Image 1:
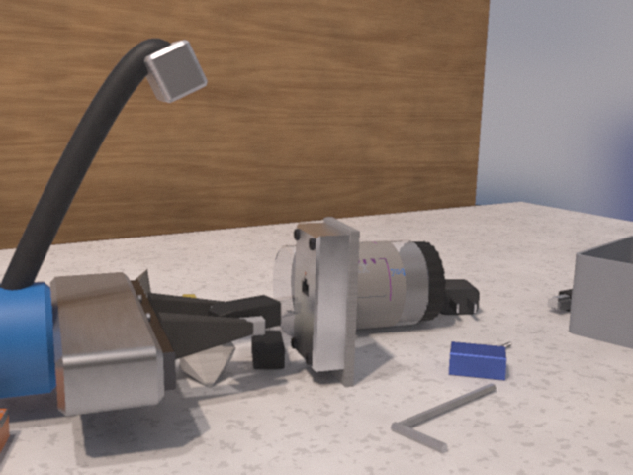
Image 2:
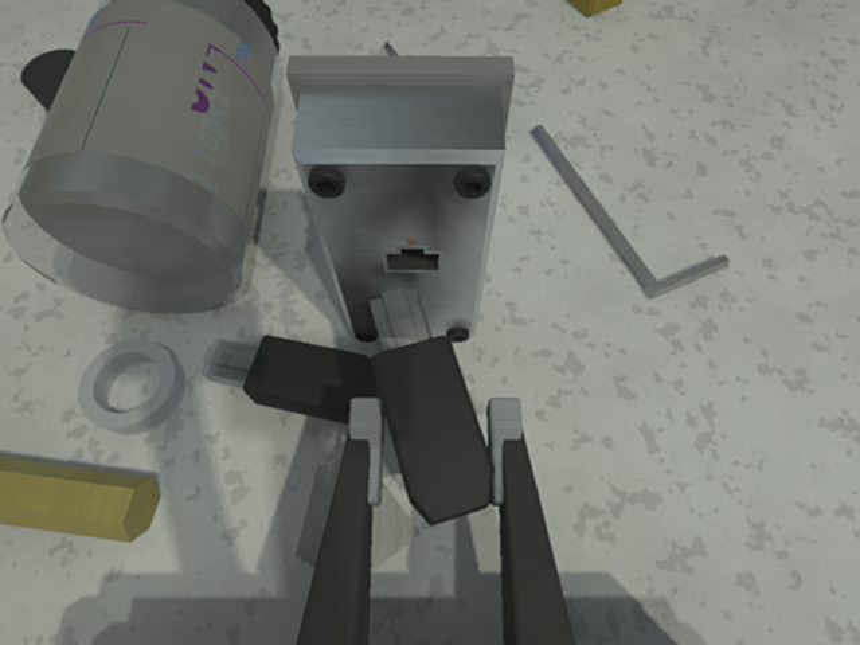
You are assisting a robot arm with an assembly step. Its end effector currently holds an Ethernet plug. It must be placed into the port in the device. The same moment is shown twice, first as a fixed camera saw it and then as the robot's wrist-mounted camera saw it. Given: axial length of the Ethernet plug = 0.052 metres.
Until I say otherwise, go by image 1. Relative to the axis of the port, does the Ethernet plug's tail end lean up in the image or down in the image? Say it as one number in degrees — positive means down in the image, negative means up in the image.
6
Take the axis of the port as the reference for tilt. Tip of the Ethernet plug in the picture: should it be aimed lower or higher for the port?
lower
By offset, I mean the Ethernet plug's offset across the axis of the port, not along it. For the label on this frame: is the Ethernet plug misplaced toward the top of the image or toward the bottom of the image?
Bottom
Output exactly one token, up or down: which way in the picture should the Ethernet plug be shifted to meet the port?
up
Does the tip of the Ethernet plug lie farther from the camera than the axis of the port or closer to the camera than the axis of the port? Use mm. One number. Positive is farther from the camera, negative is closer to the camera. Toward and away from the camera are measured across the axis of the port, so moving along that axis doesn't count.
8
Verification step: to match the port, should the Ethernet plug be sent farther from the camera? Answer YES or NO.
NO
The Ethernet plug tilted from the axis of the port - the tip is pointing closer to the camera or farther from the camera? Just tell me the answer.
farther
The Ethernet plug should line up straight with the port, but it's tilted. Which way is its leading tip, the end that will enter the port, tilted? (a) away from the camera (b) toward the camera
a
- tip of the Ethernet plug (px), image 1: (295, 305)
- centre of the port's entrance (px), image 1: (305, 288)
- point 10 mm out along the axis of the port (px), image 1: (287, 289)
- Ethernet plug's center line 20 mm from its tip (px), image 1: (264, 311)
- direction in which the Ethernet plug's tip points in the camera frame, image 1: [0.81, -0.11, 0.58]
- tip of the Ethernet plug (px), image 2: (393, 300)
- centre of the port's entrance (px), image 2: (413, 262)
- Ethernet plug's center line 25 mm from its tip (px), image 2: (422, 394)
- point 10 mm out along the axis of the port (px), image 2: (412, 300)
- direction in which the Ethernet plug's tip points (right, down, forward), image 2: [-0.29, -0.86, 0.41]
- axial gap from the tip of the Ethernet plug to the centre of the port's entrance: 4 mm
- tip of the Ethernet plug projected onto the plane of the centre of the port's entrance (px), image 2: (394, 286)
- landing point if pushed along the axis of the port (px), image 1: (301, 305)
